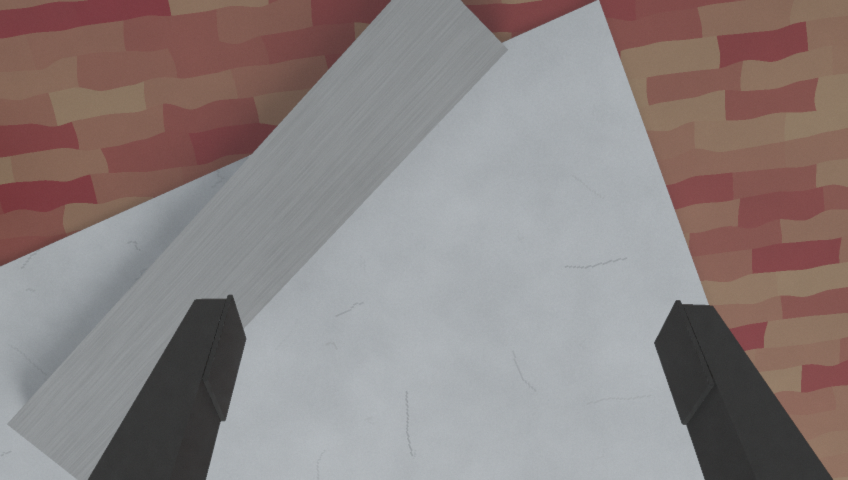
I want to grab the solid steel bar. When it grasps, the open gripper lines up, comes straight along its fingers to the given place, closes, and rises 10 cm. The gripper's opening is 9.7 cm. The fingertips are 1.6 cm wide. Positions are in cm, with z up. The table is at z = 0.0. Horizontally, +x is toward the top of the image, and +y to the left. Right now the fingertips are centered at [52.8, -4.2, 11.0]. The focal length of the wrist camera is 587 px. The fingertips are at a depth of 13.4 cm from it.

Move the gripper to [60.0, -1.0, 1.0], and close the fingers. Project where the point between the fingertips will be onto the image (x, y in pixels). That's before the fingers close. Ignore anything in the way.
[351, 54]

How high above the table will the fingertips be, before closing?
1.0 cm

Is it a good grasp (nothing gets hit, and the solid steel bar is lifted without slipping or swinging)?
No.
